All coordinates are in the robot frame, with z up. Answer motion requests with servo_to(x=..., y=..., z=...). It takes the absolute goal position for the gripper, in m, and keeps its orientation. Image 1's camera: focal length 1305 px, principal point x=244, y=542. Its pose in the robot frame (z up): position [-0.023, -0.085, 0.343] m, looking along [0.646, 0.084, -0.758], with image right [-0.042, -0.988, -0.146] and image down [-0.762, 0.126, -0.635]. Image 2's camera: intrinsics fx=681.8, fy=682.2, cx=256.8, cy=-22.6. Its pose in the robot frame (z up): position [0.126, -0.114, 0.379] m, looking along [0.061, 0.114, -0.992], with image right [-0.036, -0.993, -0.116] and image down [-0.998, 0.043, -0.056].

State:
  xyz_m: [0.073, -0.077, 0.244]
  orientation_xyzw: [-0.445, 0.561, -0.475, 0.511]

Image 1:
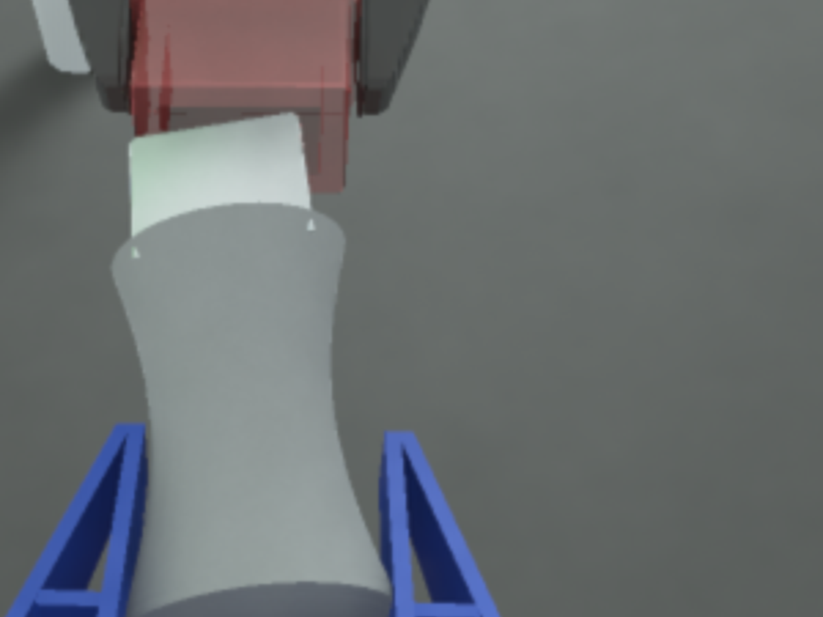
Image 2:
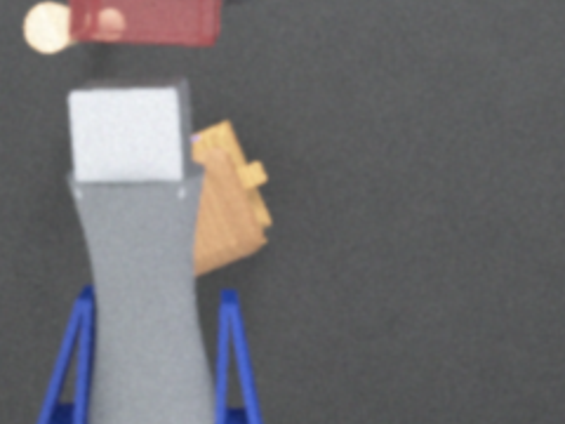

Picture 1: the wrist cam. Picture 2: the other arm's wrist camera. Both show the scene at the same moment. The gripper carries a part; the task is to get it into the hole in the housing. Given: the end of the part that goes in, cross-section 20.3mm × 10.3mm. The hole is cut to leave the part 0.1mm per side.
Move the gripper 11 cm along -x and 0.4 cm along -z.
servo_to(x=-0.037, y=-0.077, z=0.240)
